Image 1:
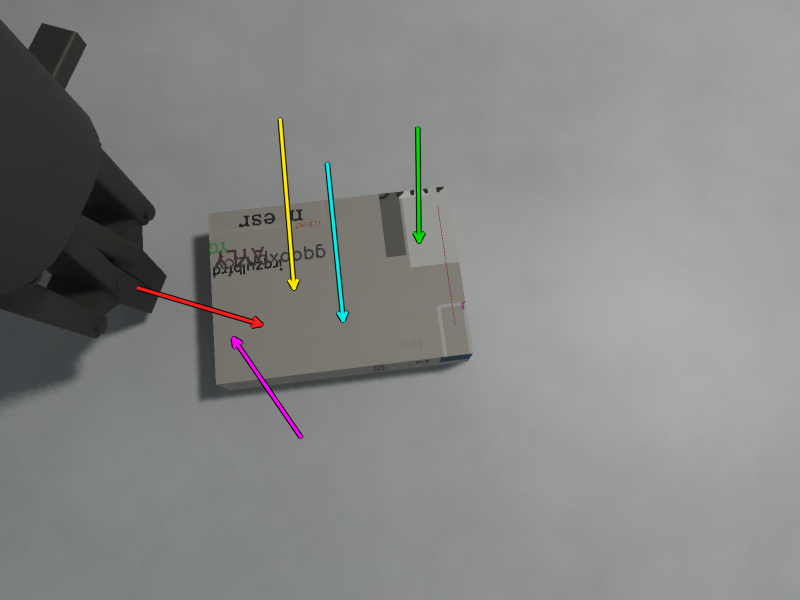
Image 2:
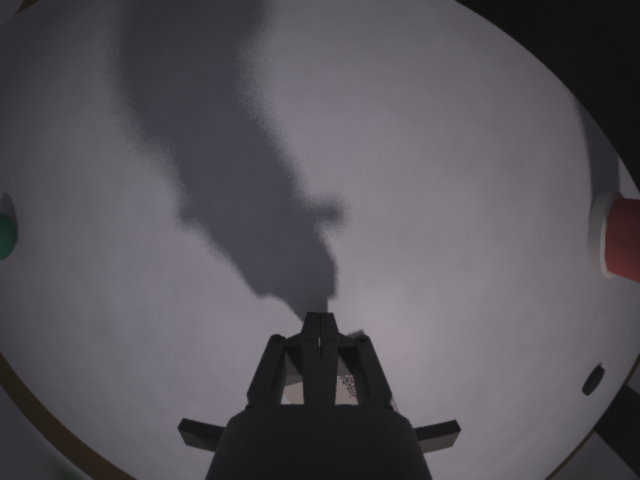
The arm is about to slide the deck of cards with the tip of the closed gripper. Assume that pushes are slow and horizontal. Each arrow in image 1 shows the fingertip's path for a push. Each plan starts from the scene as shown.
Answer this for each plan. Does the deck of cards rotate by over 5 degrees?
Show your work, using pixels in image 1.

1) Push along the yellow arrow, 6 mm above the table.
Center of mass: [339, 288]
Path: [280, 119] to [294, 288]
Looking along the push, its line passes 17 mm right of the center of mass.
Pushing on the right turns it counterclockwise.
Answer: Yes.

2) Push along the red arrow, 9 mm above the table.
Center of mass: [339, 288]
Path: [138, 288] to [261, 324]
Looking along the push, its line passes 22 mm right of the center of mass.
Pushing on the right turns it counterclockwise.
Answer: Yes.
